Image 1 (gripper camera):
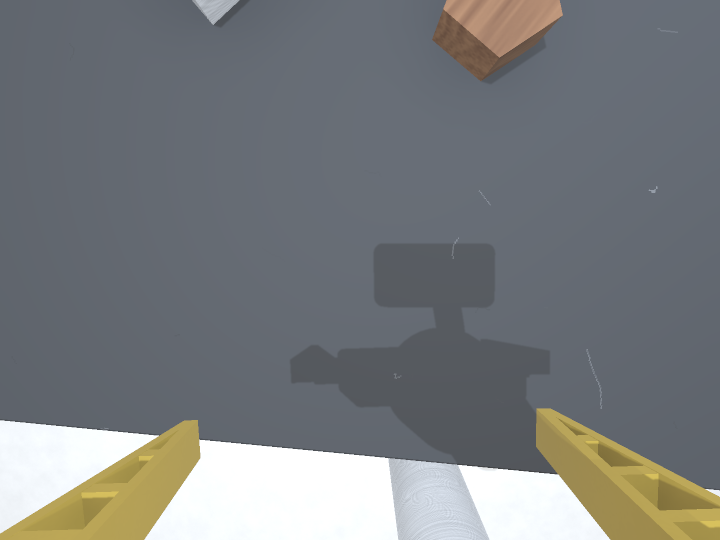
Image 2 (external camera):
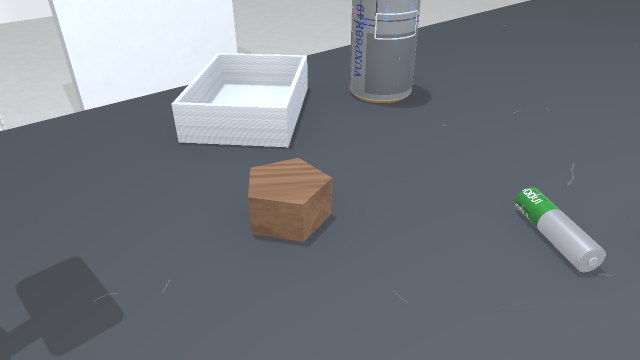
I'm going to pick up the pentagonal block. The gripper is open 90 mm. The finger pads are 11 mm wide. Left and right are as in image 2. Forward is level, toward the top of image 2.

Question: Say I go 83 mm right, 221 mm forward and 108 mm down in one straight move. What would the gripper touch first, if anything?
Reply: The tray
